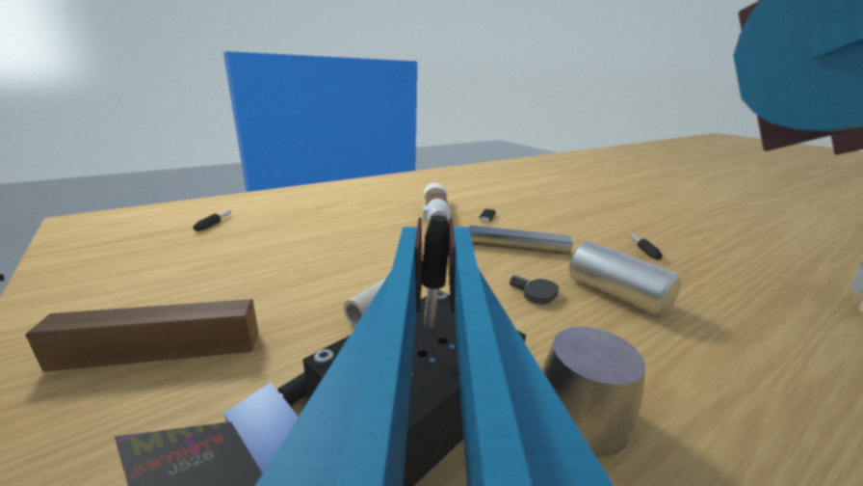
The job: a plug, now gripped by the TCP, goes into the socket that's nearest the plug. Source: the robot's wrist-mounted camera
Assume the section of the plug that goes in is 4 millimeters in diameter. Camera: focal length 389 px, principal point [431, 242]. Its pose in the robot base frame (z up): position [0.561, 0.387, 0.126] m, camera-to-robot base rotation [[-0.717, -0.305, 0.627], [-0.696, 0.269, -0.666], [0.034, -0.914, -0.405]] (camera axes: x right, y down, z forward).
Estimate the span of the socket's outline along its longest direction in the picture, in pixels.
11 px

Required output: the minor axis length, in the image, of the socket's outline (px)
8 px

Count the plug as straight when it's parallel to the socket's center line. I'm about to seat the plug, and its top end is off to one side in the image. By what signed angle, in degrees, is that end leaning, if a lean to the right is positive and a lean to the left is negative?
3°

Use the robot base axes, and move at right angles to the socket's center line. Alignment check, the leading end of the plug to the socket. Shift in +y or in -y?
+y

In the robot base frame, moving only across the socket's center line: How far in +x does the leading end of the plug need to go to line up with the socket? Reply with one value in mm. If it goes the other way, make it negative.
-0.3

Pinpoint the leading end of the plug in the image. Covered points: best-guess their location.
[429, 325]

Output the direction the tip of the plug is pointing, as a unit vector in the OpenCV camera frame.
[-0.08, 0.91, 0.40]

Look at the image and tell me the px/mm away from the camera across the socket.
1.8

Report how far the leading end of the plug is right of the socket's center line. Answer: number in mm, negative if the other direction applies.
2.1

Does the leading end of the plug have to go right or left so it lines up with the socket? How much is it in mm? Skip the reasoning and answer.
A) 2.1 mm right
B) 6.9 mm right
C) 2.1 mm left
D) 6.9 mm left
C

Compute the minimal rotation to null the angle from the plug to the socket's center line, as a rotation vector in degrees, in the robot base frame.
[-2, 2, 0]

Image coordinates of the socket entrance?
[422, 354]

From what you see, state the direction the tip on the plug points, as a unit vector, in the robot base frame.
[0.03, 0.03, -1.00]

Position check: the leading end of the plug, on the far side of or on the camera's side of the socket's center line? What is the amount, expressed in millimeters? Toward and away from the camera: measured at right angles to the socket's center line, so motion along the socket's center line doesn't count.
Far side, 2.6 mm

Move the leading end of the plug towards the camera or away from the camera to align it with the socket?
Towards

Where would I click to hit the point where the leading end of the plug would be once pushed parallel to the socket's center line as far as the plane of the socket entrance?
[428, 349]

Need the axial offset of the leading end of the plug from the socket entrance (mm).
11.2 mm

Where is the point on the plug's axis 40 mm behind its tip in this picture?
[438, 224]

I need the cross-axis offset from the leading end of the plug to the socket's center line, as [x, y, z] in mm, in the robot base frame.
[-0.3, 3.3, 0.0]
